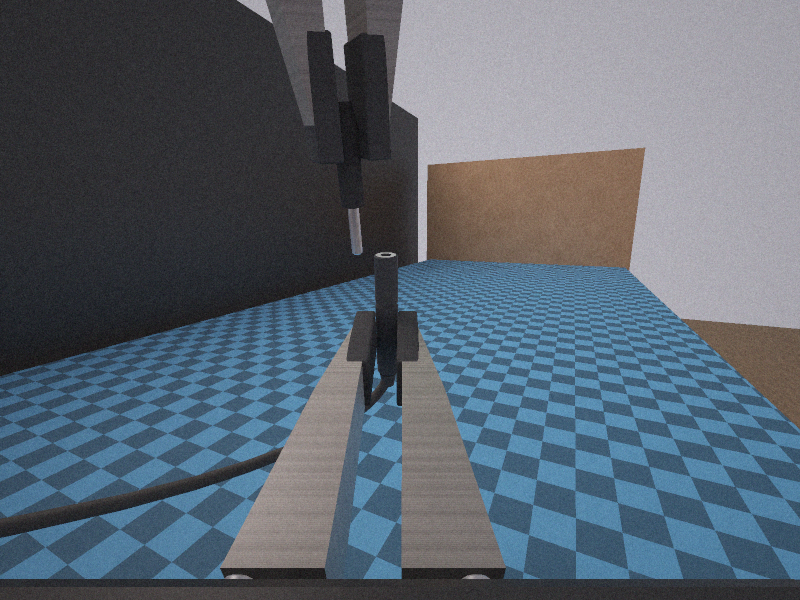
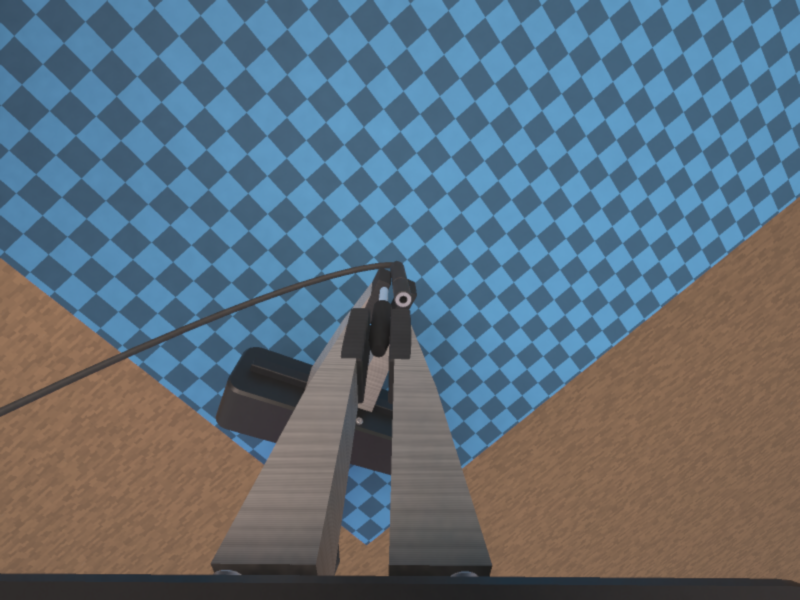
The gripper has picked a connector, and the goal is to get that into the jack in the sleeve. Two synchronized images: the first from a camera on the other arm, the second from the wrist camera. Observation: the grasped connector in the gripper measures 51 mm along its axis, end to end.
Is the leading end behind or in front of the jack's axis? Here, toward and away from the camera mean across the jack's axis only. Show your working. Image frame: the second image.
The second image: leading end at (384, 290), jack at (403, 299)
The first image: leading end at (357, 253), jack at (385, 254)
Let g be the gap along the axis, d the offset away from the second image's camera, and s the offset to the right in the second image
s ≈ -8.7 mm
In the second image it looks -6.3 mm out along the axis: 0.4 g + 0.91 d + 0.06 s = -6.3
In the first image it looks 0.6 mm out along the axis: 0.97 g - 0.22 d + 0.12 s = 0.6
Solving: g = 0.2 mm, d = -6.5 mm
Answer: in front
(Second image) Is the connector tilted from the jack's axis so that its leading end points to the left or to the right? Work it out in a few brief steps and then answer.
Leading end at (384, 290)
50 mm back along its center line: (378, 350)
If it were straight, that would be at (388, 341)
The difference has a component of 11.0 px to the left
At about 2.76 px/mm, that's 11.0 / 2.76 = 4.0 mm
Its back end leans asin(4.0 / 50) = 5° that way, so its leading end points to the right
Answer: right
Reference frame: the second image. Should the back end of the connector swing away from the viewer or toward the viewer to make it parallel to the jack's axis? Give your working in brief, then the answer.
If it were straight, the connector would be seen about 22° from end-on
It's seen about 26° from end-on
Its back end leans 26 - 22 = 4° away from the viewer, so its leading end points toward the viewer
Answer: toward
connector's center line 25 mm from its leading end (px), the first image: (351, 185)
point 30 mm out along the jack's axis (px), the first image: (384, 170)
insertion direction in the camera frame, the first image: [0.00, 0.93, 0.37]
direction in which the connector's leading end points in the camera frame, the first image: [0.03, 0.89, 0.46]
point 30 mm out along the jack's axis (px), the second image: (408, 327)
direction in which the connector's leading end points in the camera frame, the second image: [-0.01, -0.46, 0.89]
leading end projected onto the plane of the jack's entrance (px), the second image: (384, 290)
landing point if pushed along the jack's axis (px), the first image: (357, 254)
